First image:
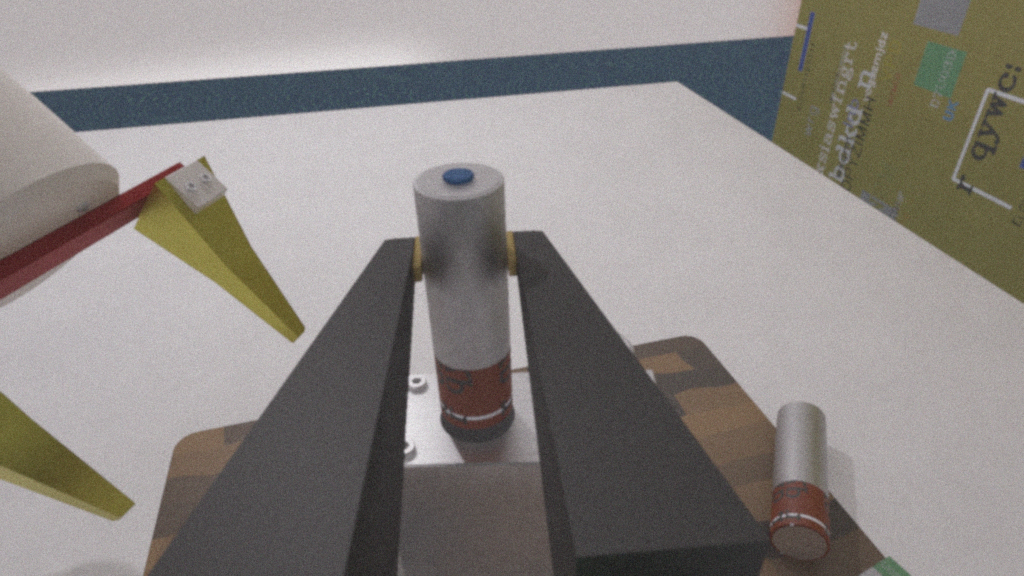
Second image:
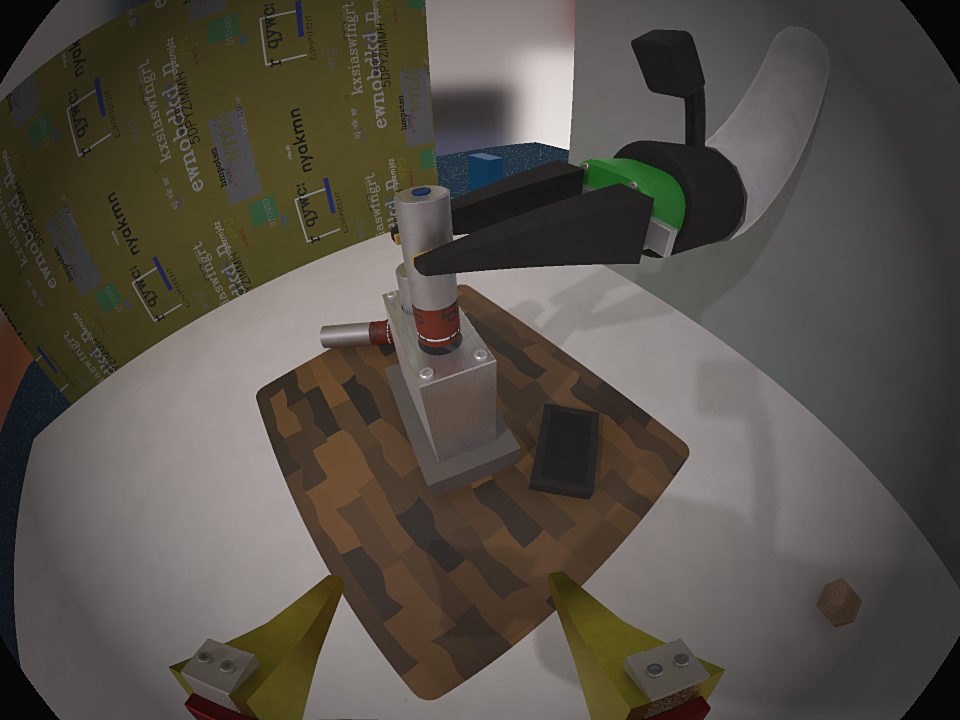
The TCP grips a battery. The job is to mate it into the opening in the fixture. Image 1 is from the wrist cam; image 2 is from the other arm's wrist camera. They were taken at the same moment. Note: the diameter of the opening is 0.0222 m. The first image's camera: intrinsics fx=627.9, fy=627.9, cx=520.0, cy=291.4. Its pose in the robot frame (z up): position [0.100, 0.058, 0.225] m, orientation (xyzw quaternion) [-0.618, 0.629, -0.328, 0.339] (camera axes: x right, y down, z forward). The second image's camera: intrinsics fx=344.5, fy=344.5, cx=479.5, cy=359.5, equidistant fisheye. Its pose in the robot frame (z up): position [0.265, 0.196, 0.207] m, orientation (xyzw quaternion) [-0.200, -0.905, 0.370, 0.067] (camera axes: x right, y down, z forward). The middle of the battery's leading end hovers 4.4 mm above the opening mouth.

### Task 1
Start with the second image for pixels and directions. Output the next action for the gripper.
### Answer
It's lined up and straight, so guide it straight in.
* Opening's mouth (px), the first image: (477, 414)
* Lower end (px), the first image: (476, 403)
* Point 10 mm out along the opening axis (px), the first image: (475, 389)
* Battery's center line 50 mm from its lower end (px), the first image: (464, 254)
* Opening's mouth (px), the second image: (440, 339)
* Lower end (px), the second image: (439, 332)
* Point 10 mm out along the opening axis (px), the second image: (438, 324)
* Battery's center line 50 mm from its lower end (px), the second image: (426, 239)
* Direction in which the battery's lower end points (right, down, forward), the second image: [0.03, 0.70, 0.72]
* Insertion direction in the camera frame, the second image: [0.03, 0.70, 0.72]
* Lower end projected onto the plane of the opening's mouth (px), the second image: (440, 339)
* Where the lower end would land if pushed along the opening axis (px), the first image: (477, 414)
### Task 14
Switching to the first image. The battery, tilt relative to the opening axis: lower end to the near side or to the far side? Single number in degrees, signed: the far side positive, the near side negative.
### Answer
0.0
